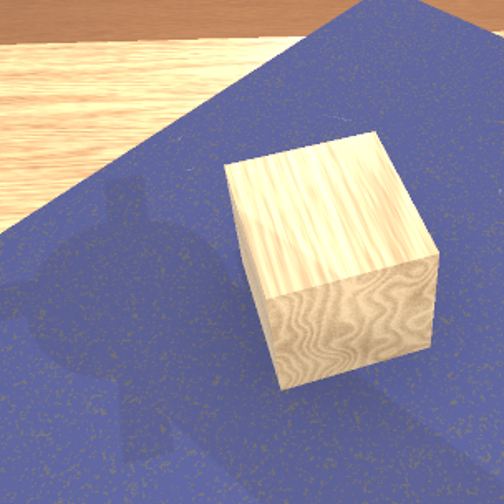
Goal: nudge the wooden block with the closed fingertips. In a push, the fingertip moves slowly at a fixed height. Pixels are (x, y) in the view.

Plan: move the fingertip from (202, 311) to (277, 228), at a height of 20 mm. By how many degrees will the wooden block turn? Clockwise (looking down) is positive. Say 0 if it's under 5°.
22
